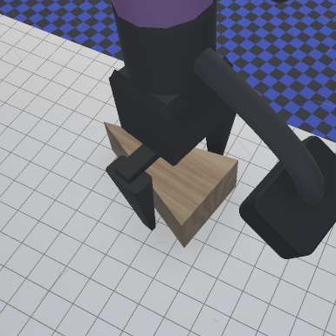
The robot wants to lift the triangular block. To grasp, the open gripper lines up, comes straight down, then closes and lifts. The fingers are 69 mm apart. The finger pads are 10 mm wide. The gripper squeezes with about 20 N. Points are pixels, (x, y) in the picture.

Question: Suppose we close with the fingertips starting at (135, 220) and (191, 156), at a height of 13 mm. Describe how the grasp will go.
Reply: It's held firmly, and lifts cleanly.
